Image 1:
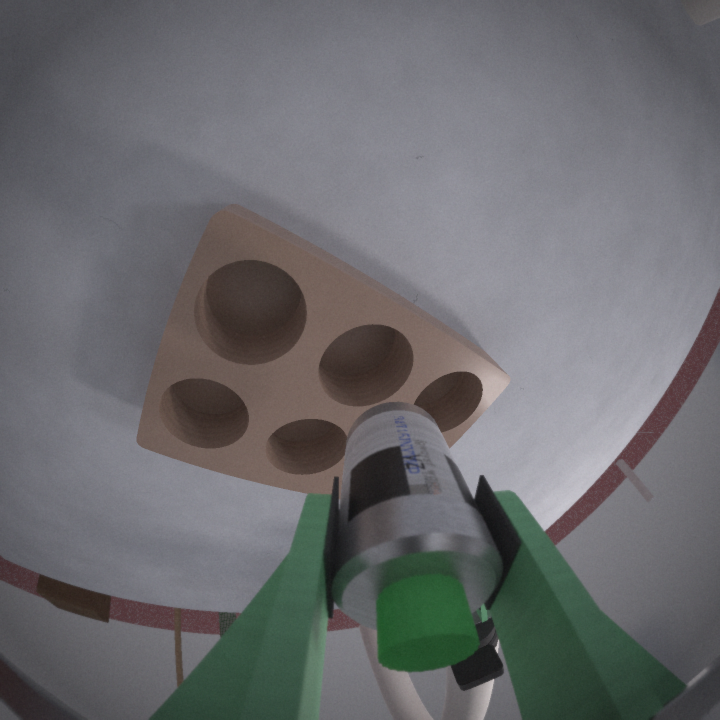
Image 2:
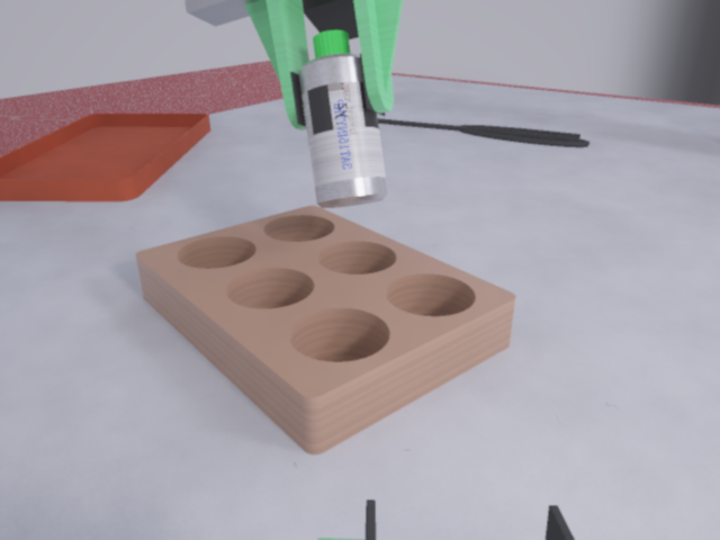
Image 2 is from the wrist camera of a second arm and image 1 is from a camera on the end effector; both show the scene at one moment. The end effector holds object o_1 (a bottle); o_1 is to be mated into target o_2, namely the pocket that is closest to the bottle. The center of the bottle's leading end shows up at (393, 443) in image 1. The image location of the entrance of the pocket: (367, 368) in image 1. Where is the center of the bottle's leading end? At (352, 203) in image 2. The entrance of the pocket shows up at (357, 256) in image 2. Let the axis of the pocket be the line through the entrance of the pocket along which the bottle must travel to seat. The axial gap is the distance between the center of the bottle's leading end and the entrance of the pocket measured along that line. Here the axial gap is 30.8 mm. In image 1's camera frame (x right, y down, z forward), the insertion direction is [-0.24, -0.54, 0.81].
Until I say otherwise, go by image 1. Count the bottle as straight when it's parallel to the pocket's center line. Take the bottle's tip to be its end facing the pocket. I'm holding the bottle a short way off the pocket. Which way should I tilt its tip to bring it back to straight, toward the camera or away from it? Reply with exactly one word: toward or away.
toward
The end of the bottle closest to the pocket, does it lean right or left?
It leans right.
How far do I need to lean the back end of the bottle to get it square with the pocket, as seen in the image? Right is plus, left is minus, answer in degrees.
6°
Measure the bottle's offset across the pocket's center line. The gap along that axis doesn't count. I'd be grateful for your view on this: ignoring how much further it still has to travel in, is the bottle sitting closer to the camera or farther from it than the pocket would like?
farther
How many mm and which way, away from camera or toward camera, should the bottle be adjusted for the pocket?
10 mm toward the camera.
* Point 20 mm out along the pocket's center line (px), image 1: (382, 401)
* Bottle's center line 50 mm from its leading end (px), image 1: (413, 553)
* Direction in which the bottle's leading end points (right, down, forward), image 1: [0.01, -0.23, 0.97]
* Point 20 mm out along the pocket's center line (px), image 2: (356, 218)
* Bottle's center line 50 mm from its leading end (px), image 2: (337, 91)
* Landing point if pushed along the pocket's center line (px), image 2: (353, 265)
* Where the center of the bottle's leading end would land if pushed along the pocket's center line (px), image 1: (369, 388)
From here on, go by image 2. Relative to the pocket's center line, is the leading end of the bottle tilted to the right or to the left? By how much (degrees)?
Right, 7°
